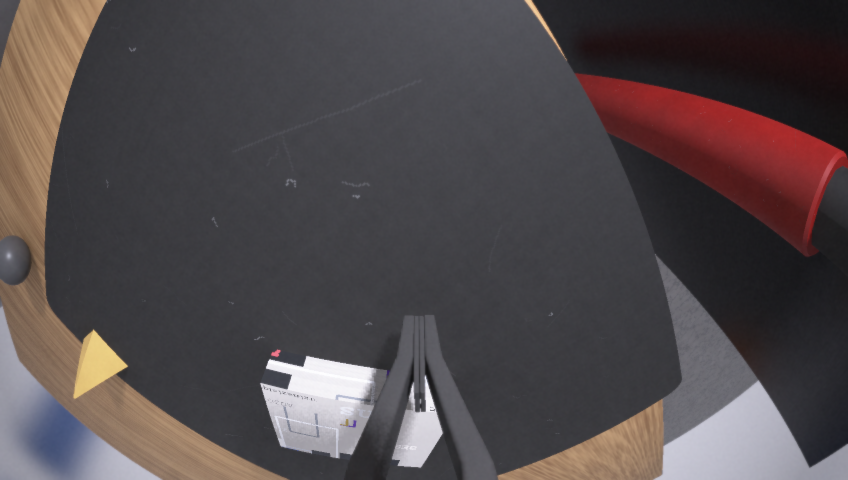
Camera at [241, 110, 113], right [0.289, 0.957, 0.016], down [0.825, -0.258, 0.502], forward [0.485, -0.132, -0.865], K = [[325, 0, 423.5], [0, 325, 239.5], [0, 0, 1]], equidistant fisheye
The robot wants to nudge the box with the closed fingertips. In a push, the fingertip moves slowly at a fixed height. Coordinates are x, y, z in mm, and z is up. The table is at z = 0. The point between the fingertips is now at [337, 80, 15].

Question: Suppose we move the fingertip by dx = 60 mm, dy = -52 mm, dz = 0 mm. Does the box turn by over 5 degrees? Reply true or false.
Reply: false
